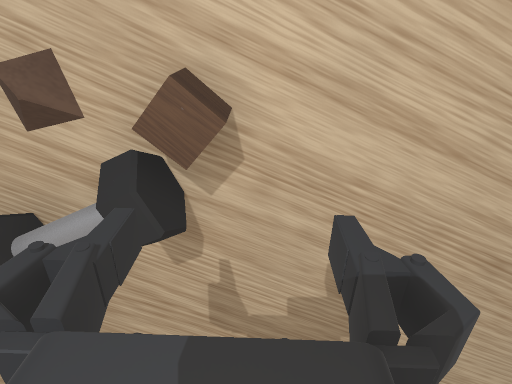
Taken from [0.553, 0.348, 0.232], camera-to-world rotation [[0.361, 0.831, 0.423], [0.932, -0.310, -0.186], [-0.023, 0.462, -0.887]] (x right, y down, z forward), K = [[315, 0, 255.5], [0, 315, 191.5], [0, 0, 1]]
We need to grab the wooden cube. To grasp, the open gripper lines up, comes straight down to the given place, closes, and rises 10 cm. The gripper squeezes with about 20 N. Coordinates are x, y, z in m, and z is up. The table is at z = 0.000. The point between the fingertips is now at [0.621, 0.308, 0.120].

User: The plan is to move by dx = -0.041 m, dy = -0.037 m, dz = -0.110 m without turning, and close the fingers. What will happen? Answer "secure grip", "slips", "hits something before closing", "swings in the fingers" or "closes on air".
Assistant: secure grip

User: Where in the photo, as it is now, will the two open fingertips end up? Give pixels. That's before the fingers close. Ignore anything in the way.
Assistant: [119, 111] and [235, 114]
